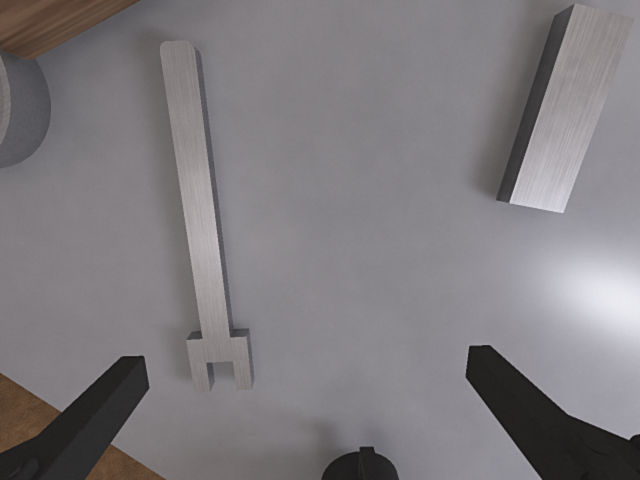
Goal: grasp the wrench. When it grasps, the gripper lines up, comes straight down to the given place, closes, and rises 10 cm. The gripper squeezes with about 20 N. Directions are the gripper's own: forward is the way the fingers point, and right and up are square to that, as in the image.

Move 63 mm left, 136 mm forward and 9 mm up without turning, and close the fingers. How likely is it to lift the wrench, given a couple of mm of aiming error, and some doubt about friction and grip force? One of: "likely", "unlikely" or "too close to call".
likely
